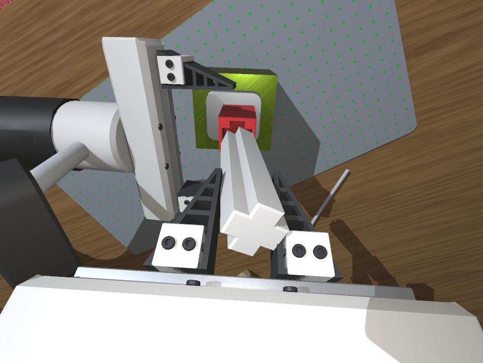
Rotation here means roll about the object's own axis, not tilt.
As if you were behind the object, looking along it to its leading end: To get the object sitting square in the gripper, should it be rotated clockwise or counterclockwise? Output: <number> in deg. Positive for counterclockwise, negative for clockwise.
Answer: +26
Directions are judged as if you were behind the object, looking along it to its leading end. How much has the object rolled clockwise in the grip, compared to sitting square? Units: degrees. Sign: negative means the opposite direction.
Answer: +26
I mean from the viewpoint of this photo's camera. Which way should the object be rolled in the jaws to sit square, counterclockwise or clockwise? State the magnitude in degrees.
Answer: 26° counterclockwise
